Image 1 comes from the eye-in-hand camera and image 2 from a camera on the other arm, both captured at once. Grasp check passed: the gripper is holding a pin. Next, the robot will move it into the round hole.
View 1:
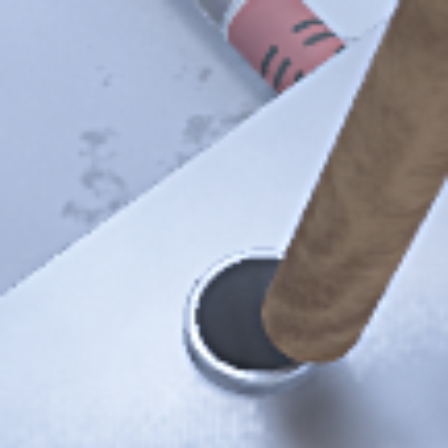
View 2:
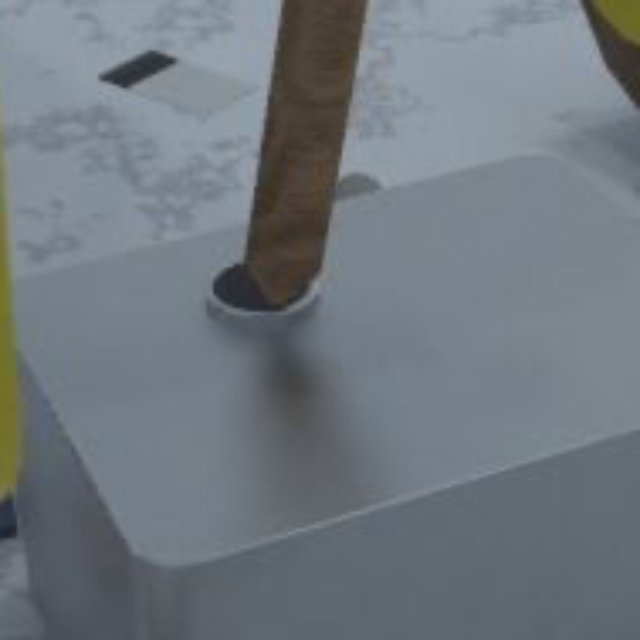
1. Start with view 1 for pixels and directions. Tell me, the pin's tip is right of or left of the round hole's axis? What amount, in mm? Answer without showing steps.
Right, 4.3 mm
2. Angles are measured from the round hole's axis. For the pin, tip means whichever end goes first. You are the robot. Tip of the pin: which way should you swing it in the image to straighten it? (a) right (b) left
a
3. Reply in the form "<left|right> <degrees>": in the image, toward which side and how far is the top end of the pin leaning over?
right 11
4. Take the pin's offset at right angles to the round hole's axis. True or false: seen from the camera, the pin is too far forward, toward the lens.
True
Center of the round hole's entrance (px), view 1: [261, 312]
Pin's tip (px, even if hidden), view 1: [298, 344]
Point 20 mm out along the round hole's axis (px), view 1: [267, 212]
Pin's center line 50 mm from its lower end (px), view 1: [432, 76]
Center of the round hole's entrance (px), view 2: [261, 284]
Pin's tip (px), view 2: [277, 299]
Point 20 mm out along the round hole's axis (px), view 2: [254, 162]
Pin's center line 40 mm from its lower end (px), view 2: [316, 56]
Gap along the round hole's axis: 0.9 mm
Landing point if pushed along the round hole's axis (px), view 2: [277, 304]
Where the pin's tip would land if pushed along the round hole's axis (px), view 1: [298, 349]
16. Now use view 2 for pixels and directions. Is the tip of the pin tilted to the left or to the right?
The tip is tilted to the left.
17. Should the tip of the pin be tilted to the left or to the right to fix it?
The tip should be tilted to the right.
